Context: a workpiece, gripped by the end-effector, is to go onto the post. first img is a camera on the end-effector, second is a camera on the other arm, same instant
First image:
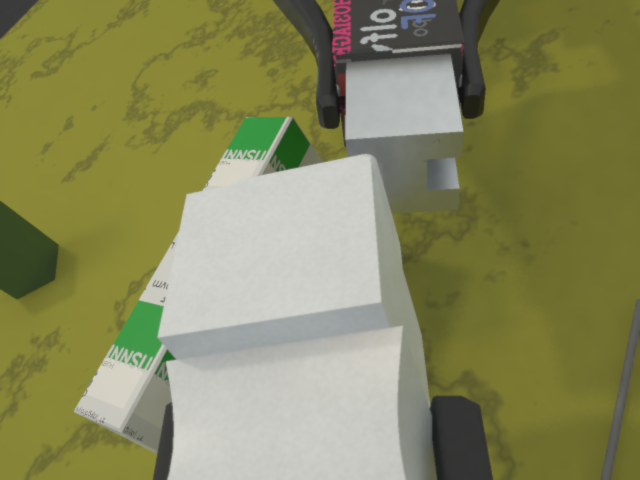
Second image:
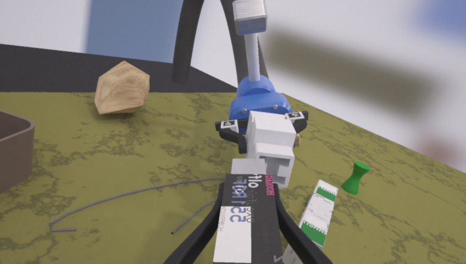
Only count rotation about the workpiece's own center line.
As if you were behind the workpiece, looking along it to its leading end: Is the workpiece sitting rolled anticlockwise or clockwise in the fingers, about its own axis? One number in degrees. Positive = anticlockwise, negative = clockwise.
15
